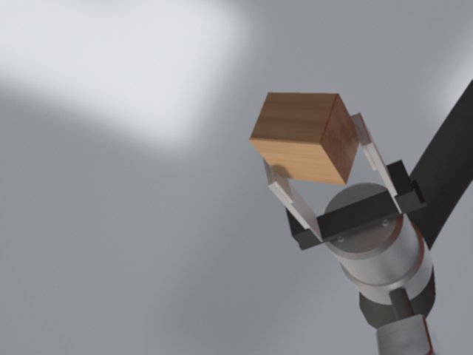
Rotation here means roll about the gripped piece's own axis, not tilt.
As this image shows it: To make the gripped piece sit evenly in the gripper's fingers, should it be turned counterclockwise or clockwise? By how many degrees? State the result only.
32.0° counterclockwise

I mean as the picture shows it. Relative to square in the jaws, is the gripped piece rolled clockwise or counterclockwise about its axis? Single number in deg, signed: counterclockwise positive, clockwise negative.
-32.0

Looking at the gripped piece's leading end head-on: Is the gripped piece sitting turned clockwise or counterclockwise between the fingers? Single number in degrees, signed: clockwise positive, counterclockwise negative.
32.0
